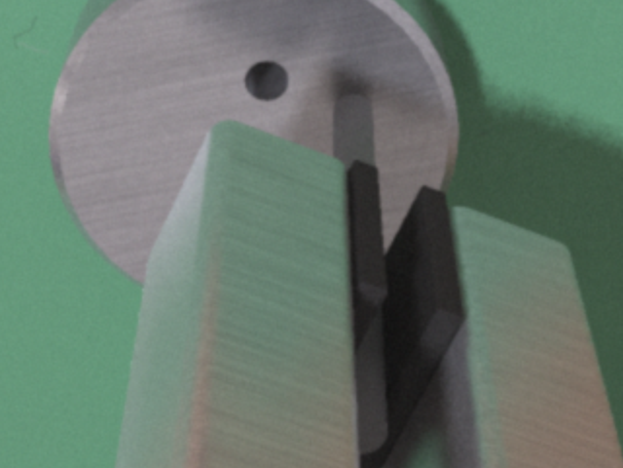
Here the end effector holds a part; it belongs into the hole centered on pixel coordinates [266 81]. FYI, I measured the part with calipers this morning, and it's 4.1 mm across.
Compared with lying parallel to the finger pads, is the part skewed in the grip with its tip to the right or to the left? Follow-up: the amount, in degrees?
0°

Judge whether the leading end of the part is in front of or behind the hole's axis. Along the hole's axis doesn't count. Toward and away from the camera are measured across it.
behind
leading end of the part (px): (353, 111)
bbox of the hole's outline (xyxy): [244, 60, 289, 100]
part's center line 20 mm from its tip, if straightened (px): (361, 216)

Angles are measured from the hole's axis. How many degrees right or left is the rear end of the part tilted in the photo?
2° left.

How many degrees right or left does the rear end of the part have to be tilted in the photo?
2° right.
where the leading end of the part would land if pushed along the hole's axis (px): (352, 110)
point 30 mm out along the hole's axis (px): (262, 245)
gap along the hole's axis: 0.3 mm
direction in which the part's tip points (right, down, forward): [-0.04, -0.36, 0.93]
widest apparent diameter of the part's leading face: 40 px
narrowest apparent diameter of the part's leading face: 34 px

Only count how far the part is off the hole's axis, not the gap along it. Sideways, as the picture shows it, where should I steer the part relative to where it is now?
Further left

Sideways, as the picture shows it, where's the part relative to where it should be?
Too far right

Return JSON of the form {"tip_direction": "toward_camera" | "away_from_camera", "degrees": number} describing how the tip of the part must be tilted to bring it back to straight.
{"tip_direction": "away_from_camera", "degrees": 3}
